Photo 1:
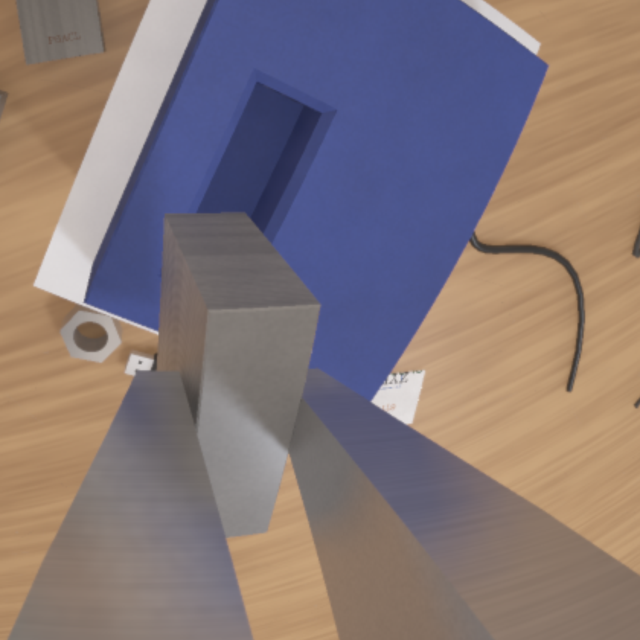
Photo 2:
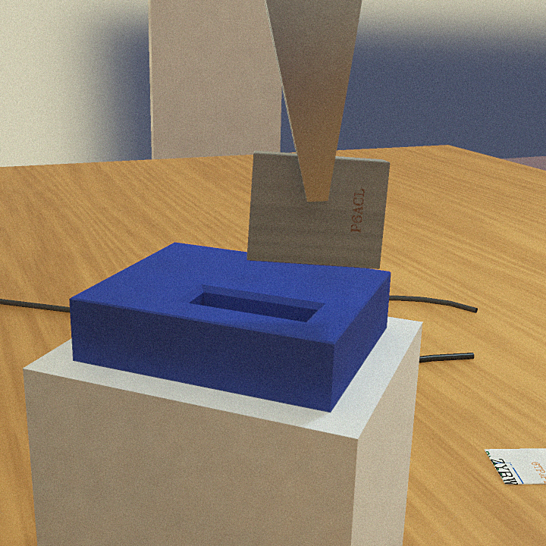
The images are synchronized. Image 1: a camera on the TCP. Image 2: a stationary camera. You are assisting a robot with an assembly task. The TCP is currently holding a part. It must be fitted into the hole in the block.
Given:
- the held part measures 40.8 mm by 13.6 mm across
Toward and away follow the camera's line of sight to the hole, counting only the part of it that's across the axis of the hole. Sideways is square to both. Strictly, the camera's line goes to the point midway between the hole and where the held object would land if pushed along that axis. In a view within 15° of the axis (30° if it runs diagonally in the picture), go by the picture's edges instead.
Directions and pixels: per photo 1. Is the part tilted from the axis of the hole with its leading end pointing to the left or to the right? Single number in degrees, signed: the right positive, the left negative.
-5

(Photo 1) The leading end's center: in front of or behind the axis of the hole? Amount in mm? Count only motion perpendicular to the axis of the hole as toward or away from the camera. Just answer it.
Behind, 13.1 mm

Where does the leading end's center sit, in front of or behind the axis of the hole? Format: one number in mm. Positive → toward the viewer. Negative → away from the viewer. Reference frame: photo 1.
-13.1

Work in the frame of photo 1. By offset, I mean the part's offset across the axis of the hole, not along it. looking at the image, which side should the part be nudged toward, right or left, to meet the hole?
right

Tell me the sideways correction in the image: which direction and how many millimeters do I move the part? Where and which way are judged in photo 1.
Right, 17.2 mm

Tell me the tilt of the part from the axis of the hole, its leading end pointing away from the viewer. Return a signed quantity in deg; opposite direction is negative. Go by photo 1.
-5

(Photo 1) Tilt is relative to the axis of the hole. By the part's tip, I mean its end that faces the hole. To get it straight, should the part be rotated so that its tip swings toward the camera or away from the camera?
Away from the camera

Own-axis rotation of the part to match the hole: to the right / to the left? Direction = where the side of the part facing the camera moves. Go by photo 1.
Right

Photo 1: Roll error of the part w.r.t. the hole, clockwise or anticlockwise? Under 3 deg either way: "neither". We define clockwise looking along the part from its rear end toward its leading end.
Anticlockwise
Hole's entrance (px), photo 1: [247, 194]
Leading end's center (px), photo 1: [196, 320]
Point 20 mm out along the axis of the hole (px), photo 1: [268, 224]
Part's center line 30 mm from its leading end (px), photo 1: [239, 431]
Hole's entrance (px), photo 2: [251, 302]
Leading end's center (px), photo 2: [311, 260]
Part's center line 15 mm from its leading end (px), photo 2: [315, 213]
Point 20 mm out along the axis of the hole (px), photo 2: [252, 244]
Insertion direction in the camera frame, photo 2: [-0.02, 0.95, 0.31]
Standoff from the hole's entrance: 18.2 mm
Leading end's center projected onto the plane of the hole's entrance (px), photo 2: [309, 314]
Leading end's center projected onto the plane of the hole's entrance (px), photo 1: [189, 280]
